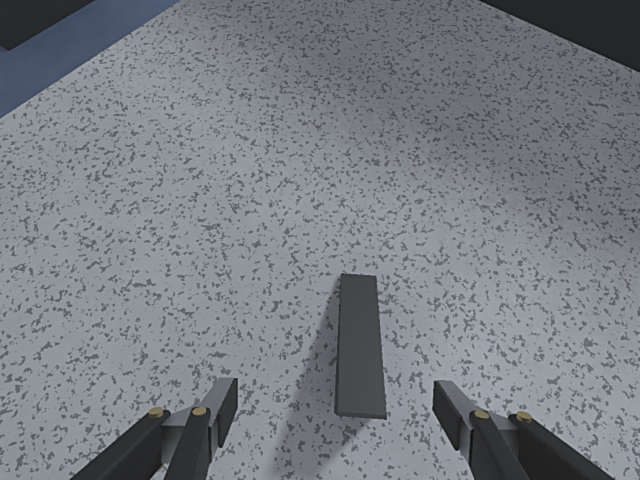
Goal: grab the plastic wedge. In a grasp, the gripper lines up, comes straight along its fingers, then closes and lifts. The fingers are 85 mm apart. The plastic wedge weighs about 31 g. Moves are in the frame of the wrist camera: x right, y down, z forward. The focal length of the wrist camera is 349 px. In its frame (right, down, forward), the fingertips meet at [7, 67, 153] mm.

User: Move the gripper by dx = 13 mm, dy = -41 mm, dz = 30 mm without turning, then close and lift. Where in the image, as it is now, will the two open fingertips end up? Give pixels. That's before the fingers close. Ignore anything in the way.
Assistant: [276, 288] and [438, 291]

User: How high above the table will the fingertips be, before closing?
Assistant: 38 mm

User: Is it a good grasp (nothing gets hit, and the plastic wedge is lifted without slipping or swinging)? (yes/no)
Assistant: no

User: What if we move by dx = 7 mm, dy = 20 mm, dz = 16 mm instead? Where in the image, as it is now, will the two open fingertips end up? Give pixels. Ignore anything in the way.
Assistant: [260, 418] and [435, 420]
